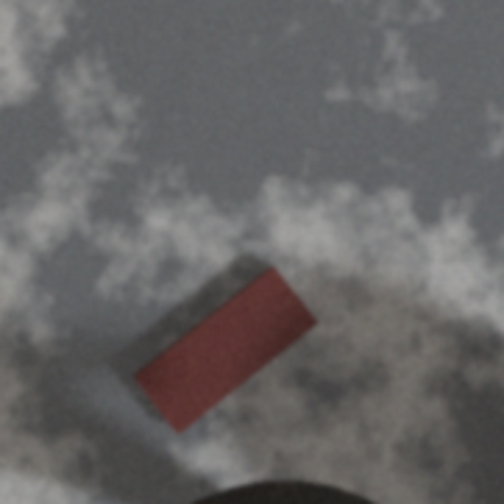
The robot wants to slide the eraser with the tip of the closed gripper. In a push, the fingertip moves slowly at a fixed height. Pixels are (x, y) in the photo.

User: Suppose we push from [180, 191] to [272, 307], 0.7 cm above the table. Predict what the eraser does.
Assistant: It slides, and turns clockwise by about 25° (seen from above).
